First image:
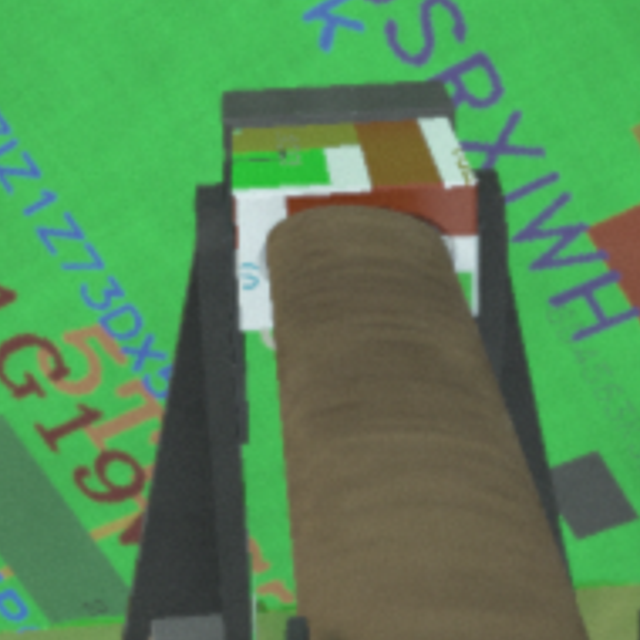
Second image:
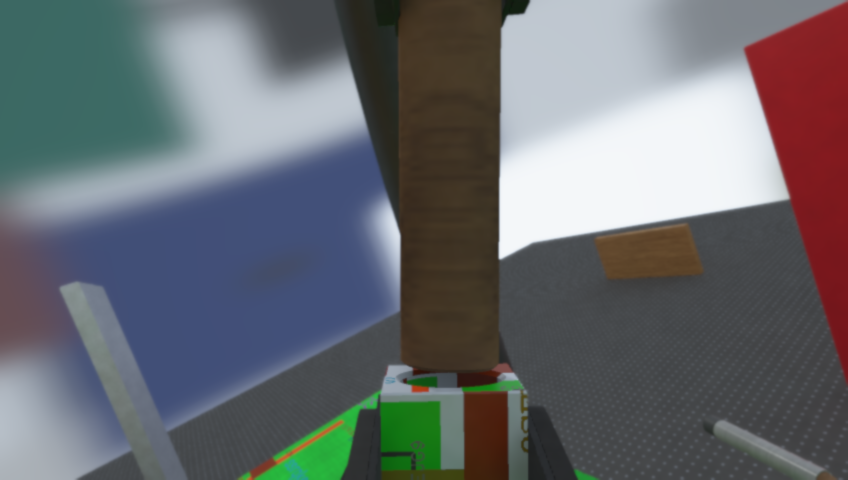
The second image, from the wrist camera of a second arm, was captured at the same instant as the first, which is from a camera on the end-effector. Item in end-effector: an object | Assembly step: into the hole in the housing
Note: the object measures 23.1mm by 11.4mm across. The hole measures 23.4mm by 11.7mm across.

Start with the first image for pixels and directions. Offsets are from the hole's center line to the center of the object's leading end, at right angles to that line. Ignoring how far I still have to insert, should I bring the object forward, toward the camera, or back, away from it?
I should bring it back.
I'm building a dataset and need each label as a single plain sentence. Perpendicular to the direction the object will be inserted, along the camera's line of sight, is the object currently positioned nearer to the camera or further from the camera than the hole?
It is positioned nearer to the camera.
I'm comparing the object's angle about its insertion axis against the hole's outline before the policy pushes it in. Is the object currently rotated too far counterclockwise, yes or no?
No.
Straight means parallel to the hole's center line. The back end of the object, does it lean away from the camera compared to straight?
Yes
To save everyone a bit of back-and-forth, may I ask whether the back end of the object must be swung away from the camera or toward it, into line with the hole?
Toward
